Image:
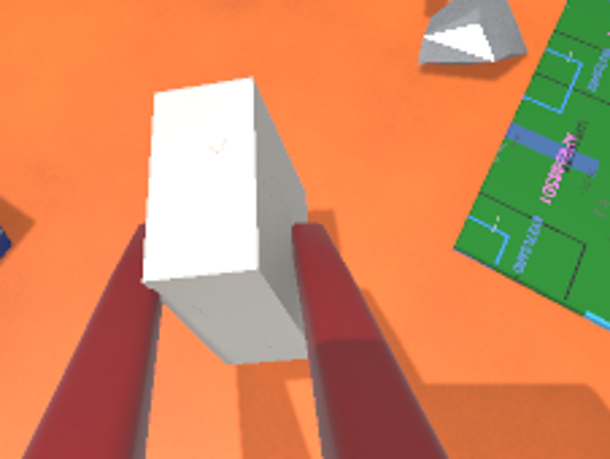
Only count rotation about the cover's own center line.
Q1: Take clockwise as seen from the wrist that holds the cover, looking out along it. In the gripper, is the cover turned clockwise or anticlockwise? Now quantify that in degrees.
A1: Anticlockwise, 16°
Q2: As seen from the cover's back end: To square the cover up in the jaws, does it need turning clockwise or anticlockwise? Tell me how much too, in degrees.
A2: Clockwise, 16°
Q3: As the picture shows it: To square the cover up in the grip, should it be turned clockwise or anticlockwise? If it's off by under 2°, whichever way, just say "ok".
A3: Clockwise
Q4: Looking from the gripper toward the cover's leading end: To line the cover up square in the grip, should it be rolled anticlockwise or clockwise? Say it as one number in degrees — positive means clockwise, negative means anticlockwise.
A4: 16
